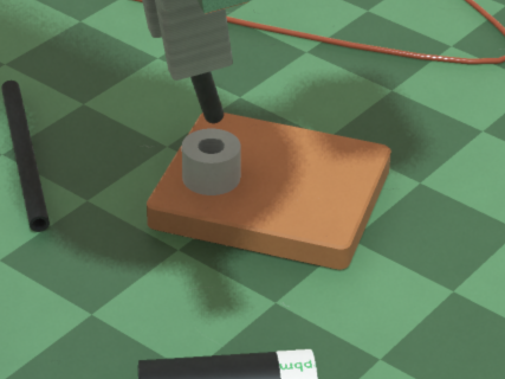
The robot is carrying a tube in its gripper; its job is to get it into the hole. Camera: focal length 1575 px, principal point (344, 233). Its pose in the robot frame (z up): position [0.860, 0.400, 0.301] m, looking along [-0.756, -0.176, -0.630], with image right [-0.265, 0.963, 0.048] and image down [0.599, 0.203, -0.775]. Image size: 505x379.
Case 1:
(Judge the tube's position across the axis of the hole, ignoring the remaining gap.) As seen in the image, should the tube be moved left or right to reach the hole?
Left
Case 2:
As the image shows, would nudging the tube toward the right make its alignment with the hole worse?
Yes
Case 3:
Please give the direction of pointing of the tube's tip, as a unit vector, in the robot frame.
[-0.52, -0.04, -0.85]
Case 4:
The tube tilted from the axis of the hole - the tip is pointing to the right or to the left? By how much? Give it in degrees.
Right, 8°
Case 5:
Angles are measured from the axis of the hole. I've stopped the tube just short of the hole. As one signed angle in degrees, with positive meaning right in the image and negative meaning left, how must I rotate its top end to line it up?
8°
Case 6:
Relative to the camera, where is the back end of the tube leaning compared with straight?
Toward the camera
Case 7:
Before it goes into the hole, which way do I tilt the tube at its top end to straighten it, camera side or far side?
Far side
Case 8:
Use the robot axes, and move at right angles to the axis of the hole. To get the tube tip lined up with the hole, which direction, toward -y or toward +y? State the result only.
-y
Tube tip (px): (214, 114)
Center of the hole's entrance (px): (211, 145)
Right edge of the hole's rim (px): (224, 145)
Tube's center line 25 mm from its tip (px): (203, 82)
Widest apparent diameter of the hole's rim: 27 px
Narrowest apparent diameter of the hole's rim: 16 px
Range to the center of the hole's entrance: 53.1 cm
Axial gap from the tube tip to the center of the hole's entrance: 13 mm
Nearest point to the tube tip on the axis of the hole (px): (211, 114)
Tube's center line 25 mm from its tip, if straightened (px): (213, 50)
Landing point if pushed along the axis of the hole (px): (214, 145)
